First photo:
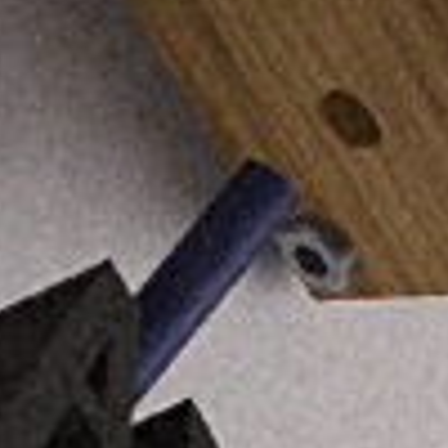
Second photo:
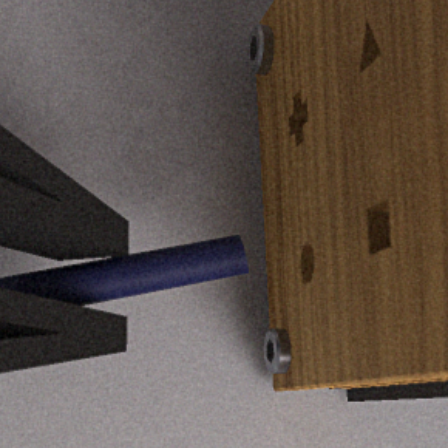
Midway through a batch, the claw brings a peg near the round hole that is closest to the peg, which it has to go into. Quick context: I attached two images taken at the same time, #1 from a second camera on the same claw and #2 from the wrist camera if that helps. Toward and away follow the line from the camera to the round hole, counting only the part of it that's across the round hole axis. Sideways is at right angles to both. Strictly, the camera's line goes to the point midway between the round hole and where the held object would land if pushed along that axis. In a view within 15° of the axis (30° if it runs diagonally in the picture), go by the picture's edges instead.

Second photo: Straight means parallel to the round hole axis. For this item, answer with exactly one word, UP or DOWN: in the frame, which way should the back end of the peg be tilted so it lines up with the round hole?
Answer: UP

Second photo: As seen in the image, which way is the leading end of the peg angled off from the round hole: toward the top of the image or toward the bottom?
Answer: top

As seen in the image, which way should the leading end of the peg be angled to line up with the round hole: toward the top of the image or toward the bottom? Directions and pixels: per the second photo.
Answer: bottom

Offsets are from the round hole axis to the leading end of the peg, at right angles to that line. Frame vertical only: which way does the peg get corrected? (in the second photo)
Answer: Toward the bottom

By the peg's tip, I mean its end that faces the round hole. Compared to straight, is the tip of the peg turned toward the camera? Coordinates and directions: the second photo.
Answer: Yes

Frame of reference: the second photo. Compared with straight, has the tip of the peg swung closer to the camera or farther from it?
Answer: closer

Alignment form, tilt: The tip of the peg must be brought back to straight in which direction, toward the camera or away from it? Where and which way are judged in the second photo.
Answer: The tip must be brought back 11.2° away from the camera.
